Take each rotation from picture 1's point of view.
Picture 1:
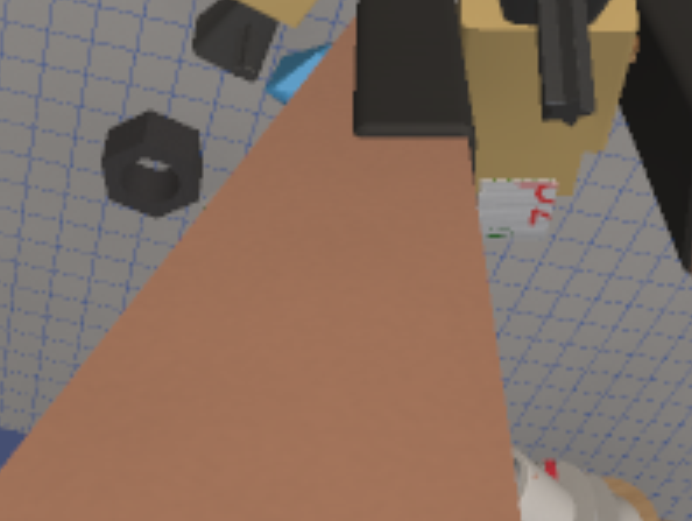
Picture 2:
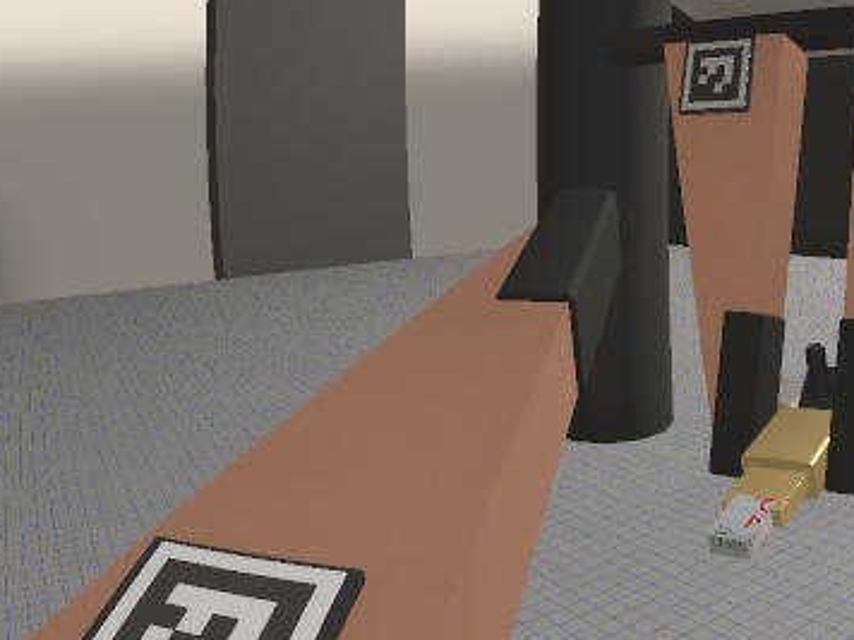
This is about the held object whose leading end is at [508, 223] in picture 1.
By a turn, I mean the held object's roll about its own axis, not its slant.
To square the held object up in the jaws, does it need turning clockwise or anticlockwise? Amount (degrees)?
Anticlockwise, 2 degrees

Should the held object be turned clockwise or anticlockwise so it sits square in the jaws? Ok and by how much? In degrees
Anticlockwise, 2 degrees
